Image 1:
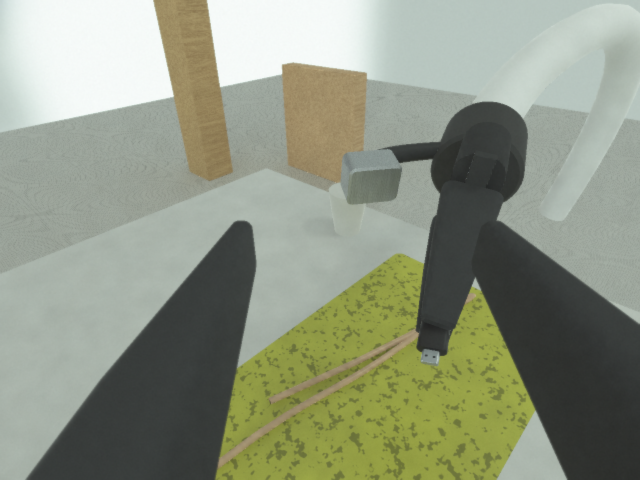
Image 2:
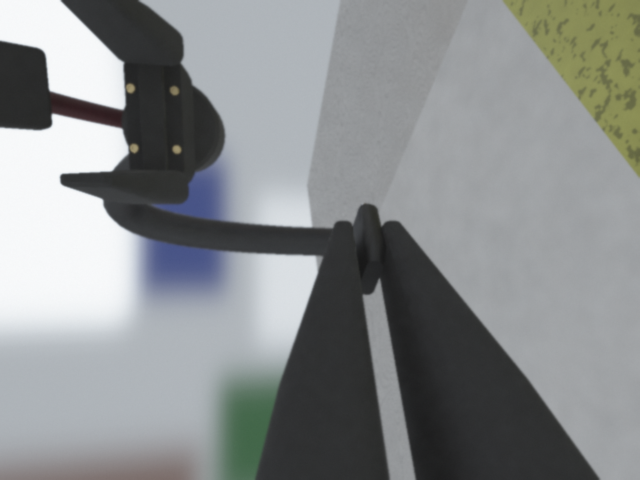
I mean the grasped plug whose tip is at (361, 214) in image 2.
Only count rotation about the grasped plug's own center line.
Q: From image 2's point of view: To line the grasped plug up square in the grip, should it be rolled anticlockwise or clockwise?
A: anticlockwise

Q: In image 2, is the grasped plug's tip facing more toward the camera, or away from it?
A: away

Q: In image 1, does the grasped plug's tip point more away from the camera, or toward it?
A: toward

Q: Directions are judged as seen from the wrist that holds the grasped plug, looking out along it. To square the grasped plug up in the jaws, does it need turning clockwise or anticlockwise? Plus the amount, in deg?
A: 13.7° anticlockwise
